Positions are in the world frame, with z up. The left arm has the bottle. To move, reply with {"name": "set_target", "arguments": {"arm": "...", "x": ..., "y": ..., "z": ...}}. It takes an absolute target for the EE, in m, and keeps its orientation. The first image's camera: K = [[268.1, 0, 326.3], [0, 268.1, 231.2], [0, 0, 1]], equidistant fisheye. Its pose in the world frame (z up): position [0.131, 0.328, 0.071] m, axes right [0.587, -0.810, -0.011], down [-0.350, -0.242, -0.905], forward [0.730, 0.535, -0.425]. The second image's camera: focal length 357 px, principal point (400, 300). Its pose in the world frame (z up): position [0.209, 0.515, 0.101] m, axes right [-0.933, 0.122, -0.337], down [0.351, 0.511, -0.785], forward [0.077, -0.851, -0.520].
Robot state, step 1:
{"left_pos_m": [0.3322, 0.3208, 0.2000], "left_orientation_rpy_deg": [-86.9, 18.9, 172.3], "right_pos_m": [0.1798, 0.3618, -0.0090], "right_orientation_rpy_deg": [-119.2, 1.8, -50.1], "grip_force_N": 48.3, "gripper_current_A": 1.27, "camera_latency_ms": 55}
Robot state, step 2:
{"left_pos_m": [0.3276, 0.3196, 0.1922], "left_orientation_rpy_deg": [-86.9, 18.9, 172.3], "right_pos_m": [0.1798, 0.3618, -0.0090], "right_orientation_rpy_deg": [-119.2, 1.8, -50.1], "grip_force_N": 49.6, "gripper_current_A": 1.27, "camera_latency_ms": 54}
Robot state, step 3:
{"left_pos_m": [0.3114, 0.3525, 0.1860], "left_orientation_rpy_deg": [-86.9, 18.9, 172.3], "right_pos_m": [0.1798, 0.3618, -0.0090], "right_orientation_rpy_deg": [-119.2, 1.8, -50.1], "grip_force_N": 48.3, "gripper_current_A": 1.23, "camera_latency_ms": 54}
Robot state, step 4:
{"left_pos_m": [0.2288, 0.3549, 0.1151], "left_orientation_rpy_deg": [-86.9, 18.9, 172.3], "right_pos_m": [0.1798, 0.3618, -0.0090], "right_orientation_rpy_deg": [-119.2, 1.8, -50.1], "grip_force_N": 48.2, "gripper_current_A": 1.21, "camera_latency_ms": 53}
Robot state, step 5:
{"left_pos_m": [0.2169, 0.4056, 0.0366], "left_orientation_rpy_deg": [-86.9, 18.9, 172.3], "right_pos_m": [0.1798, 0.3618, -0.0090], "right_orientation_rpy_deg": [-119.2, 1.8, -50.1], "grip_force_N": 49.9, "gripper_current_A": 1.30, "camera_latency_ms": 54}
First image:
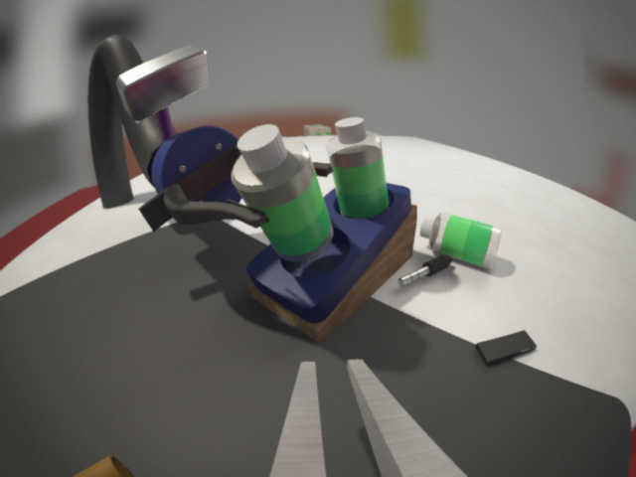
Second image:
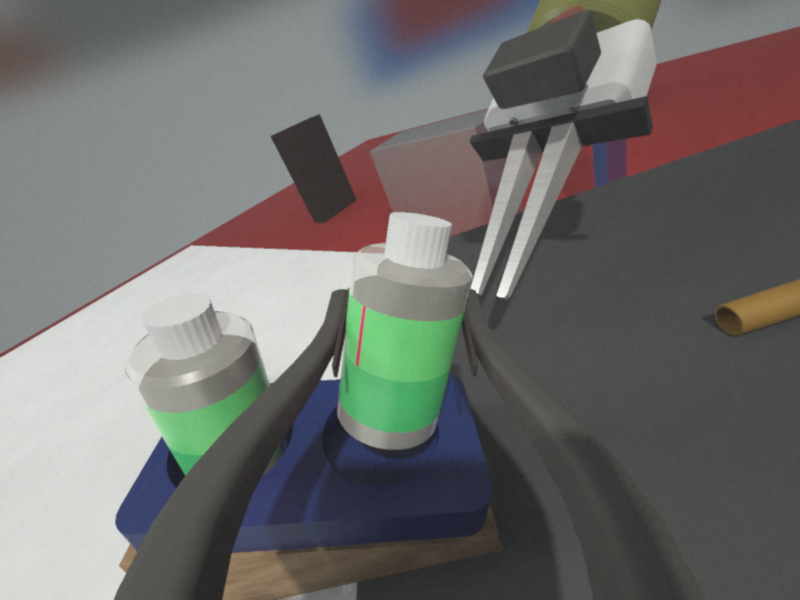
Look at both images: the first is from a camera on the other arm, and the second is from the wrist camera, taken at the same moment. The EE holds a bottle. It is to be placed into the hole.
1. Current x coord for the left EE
0.2169 m

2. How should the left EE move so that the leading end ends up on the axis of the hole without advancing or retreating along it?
{"name": "set_target", "arguments": {"arm": "left", "x": 0.2194, "y": 0.4026, "z": 0.0375}}

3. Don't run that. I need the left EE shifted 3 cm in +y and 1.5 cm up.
{"name": "set_target", "arguments": {"arm": "left", "x": 0.2169, "y": 0.4356, "z": 0.0516}}

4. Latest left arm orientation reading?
[-86.9, 18.9, 172.3]
